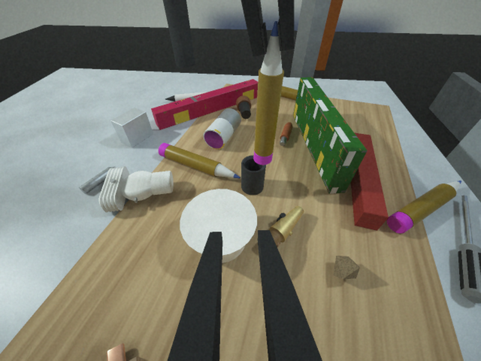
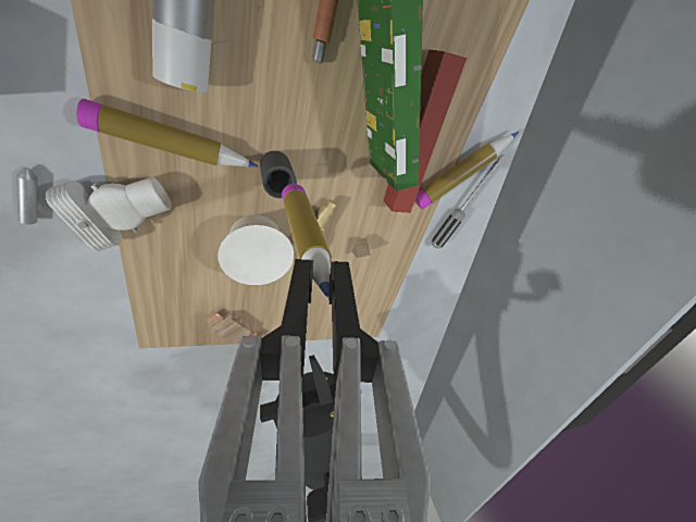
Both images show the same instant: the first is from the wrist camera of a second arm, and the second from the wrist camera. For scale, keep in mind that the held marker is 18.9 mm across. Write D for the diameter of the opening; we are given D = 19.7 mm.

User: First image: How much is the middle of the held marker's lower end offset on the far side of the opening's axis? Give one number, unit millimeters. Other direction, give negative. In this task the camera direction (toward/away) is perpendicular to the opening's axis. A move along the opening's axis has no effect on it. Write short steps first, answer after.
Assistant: The first image: leading end at (262, 159), opening at (253, 163)
The second image: leading end at (293, 194), opening at (279, 182)
Let g be the gap along the axis, d the offset away from the first image's camera, and s the offset to the right in the first image
s ≈ 9.2 mm
In the first image it looks 4.8 mm out along the axis: 0.73 g + 0.69 d - 0.02 s = 4.8
In the second image it looks 11.0 mm out along the axis: 0.39 g - 0.91 d + 0.16 s = 11.0
Solving: g = 11.9 mm, d = -5.4 mm
So: -5.4
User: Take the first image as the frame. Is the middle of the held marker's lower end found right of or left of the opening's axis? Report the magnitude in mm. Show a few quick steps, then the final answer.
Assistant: Leading end at (262, 159), opening at (253, 163)
Gap along the axis ≈ 11.9 mm
Pushed straight in, it lands at (261, 167)
Its miss has a component of 8.5 px right
Scale that way ≈ 0.93 px/mm
Offset = 8.5 / 0.93 = 9.1 mm
So: Right, 9.1 mm
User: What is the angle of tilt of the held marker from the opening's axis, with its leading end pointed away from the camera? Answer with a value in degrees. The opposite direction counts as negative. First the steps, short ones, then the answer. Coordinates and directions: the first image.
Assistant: If it were straight, the held marker would be seen about 48° from end-on
It's seen about 48° from end-on
Its back end leans 48 - 48 = 0°
So: 0
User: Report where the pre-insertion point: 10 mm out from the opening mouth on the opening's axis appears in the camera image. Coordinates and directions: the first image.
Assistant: (254, 156)
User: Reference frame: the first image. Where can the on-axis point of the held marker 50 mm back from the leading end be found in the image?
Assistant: (266, 116)
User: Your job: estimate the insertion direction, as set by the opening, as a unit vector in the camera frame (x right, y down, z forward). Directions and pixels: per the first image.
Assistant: [0.01, 0.70, 0.71]
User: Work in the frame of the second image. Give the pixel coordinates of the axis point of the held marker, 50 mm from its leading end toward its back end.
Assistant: (304, 226)
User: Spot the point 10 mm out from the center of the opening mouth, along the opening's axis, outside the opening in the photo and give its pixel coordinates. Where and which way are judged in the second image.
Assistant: (281, 187)
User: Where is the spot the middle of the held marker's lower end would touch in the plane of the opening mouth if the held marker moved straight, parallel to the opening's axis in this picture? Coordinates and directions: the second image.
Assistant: (291, 188)
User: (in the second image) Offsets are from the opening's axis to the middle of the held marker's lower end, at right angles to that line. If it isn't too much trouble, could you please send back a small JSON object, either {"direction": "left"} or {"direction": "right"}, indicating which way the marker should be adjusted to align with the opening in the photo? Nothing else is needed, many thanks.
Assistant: {"direction": "left"}
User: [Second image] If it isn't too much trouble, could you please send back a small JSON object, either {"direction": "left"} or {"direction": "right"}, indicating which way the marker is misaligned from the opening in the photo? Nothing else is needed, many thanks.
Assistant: {"direction": "right"}
